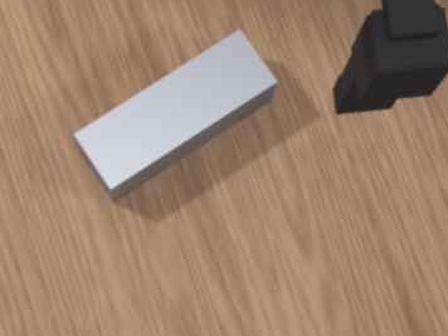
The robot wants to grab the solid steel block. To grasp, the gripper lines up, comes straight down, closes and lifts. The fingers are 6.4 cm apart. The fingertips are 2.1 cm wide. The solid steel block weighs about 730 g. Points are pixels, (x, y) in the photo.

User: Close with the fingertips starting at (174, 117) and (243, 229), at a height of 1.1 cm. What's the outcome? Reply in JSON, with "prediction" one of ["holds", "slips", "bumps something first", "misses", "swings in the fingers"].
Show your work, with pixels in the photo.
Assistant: Way in: a finger hits the solid steel block at (193, 93).
Answer: {"prediction": "bumps something first"}
